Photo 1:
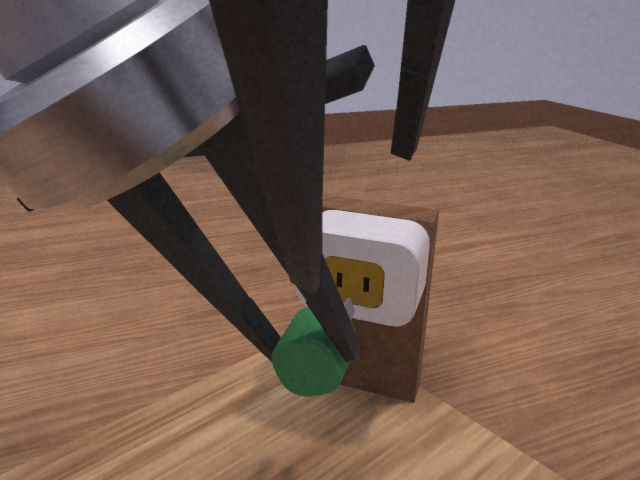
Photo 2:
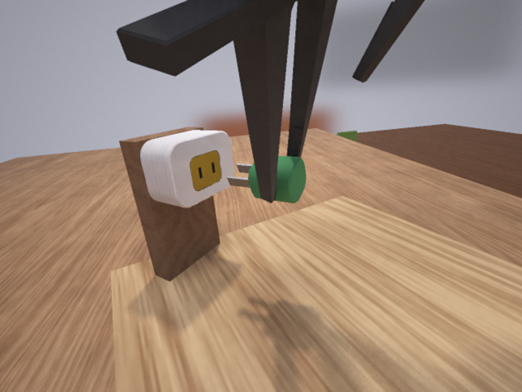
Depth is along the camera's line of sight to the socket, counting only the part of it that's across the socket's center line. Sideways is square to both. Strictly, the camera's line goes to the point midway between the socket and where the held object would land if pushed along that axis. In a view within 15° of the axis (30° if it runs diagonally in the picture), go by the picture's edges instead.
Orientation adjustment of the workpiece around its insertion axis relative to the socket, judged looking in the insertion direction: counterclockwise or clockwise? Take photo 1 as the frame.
clockwise

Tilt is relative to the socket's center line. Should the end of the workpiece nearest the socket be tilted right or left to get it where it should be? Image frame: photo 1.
right

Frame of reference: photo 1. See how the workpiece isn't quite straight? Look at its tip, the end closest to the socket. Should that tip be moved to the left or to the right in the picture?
Right

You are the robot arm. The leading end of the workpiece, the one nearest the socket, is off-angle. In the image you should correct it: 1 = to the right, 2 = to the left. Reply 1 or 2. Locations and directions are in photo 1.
1

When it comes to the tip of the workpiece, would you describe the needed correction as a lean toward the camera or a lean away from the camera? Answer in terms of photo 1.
Toward

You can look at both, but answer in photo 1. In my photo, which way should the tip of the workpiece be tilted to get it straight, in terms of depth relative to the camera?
Toward the camera

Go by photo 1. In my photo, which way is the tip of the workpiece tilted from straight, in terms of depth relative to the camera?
Away from the camera
